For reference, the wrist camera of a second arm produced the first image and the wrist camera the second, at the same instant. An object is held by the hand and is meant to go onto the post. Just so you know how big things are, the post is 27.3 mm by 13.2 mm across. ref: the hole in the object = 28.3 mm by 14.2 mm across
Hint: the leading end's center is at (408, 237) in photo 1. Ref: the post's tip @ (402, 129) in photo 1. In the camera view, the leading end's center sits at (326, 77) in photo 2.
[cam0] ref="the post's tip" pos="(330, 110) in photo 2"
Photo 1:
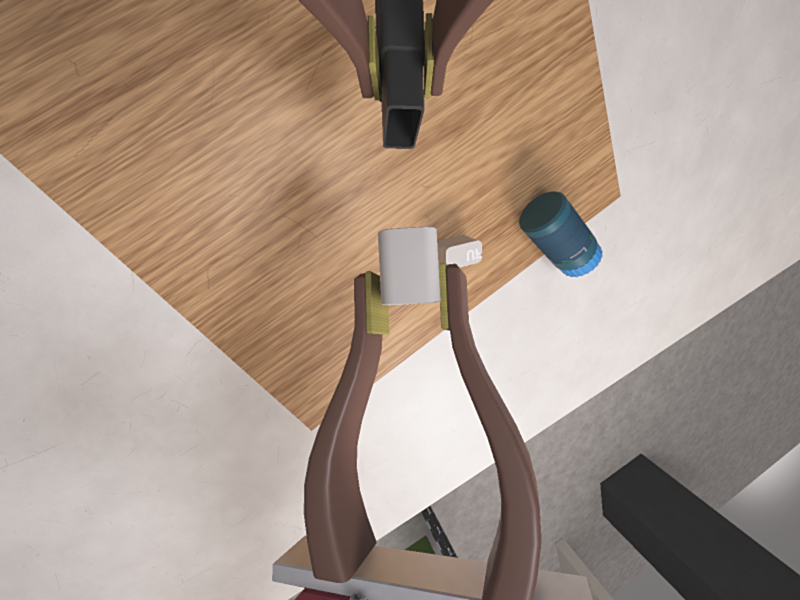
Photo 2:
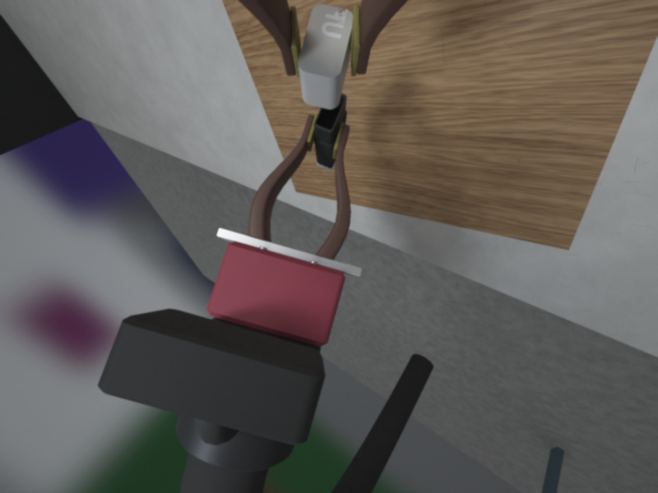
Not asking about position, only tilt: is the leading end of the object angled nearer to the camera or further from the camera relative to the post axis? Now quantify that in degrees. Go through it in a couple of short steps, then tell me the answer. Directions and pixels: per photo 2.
Leading end at (326, 77)
20 mm back along its center line: (326, 45)
If it were straight, that would be at (325, 49)
The difference has a component of 3.9 px further from the camera
At about 2.25 px/mm, that's 3.9 / 2.25 = 1.7 mm
Its tail end leans asin(1.7 / 20) = 5° that way, so its leading end points nearer to the camera
Answer: nearer, 5°
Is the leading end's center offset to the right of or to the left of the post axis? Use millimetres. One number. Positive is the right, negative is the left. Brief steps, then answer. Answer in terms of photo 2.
Leading end at (326, 77), post at (330, 110)
Gap along the axis ≈ 43.6 mm
Pushed straight on, it lands at (327, 118)
Its miss has a component of 3.4 px to the left
Scale that way ≈ 1.53 px/mm
Offset = 3.4 / 1.53 = 2.2 mm
Answer: -2.2
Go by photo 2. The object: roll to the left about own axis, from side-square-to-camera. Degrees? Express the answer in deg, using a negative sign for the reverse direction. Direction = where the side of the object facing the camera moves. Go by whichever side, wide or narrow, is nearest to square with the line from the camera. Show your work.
Across its leading end, its midline runs from (308, 73) to (344, 81)
Square to the camera, that would run from (307, 77) to (344, 77)
So it's rolled about 13° to the left
Answer: 13
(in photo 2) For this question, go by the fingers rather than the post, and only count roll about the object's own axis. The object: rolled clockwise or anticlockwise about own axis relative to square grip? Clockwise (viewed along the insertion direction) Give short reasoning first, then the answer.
Across its leading end, its midline runs from (308, 73) to (344, 81)
Square in the fingers, that would run from (307, 77) to (344, 77)
So it's rolled about 14° clockwise
Answer: clockwise
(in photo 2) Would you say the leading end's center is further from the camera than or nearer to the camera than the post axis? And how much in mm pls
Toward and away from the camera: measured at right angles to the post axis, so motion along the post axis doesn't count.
nearer, 5.3 mm
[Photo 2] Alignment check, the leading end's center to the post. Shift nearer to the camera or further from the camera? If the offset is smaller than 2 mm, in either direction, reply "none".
further
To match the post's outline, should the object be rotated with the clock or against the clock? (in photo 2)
with
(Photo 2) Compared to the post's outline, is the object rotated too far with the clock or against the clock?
against
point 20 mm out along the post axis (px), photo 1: (404, 180)
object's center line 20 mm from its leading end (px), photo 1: (411, 295)
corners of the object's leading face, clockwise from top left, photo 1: (375, 229), (436, 225), (433, 244), (386, 247)
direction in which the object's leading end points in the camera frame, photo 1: [-0.05, -1.00, 0.02]
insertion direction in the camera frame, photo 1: [-0.04, -0.99, 0.10]
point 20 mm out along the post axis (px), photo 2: (330, 93)
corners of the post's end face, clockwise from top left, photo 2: (329, 87), (347, 95), (331, 133), (312, 125)
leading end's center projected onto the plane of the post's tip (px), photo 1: (403, 120)
